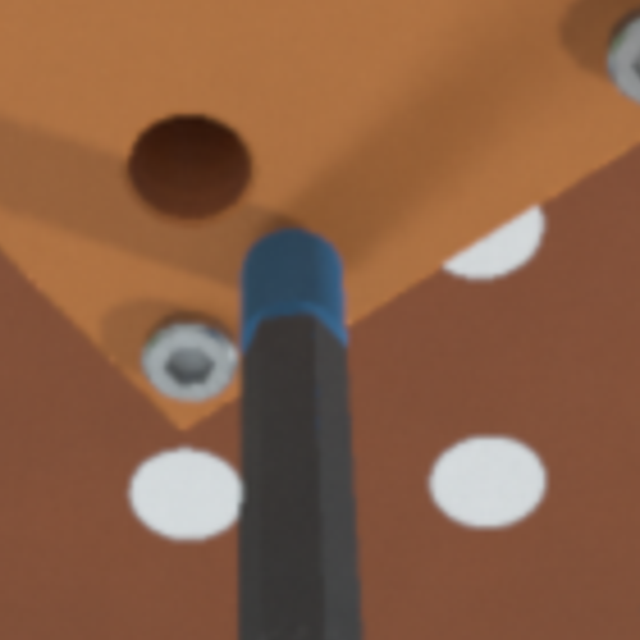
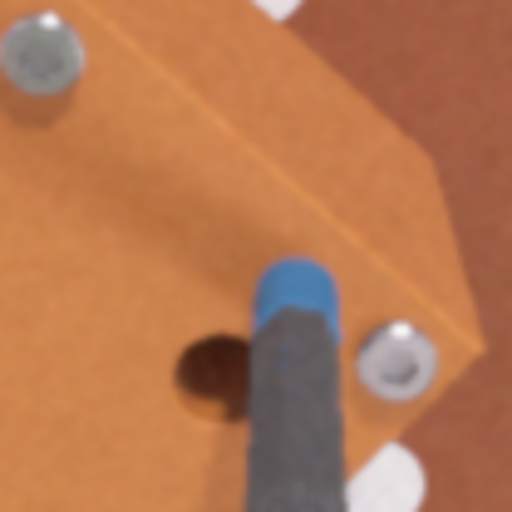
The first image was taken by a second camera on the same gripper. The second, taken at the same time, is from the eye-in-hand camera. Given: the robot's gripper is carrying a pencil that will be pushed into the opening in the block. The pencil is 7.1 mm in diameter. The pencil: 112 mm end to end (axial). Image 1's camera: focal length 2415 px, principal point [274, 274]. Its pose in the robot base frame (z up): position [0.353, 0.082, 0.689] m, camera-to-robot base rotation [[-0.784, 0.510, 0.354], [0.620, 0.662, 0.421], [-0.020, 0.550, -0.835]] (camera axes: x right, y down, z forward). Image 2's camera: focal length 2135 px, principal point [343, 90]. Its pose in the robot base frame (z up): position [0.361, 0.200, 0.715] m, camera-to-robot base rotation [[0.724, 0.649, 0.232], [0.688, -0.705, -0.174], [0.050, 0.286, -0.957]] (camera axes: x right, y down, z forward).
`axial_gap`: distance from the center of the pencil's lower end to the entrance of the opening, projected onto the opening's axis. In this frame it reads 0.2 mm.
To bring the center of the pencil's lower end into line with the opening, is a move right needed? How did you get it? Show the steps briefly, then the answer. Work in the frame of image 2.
Leading end at [296, 293], opening at [222, 381]
Gap along the axis ≈ 0.2 mm
Pushed straight in, it lands at [296, 292]
Its miss has a component of 77.1 px right
Scale that way ≈ 11.75 px/mm
Offset = 77.1 / 11.75 = 6.6 mm
So: no

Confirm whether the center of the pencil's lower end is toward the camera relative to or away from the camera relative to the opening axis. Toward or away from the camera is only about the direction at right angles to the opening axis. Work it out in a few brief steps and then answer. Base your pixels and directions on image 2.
Image 2: leading end at [296, 293], opening at [222, 381]
Image 1: leading end at [291, 265], opening at [189, 170]
Let g be the gap along the axis, d the offset away from image 2's camera, and s the offset to the right in image 2
s ≈ 6.6 mm
In image 2 it looks -7.4 mm out along the axis: 0.41 g + 0.91 d - 0.04 s = -7.4
In image 1 it looks 5.9 mm out along the axis: 0.52 g - 0.02 d + 0.86 s = 5.9
Solving: g = 0.1 mm, d = -7.9 mm
So: toward

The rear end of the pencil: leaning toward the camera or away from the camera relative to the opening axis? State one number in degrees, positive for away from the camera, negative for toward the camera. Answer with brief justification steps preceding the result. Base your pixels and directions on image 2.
If it were straight, the pencil would be seen about 22° from end-on
It's seen about 21° from end-on
Its rear end leans 22 - 21 = 1° toward the camera, so its leading end points away from the camera
So: -1
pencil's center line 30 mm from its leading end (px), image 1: [297, 529]
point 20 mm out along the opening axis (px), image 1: [173, 336]
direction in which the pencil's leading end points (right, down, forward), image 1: [-0.01, -0.53, 0.85]
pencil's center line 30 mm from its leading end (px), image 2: [296, 443]
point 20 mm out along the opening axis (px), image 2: [220, 489]
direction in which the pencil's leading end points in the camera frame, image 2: [-0.02, -0.27, 0.96]
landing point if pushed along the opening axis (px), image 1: [291, 263]
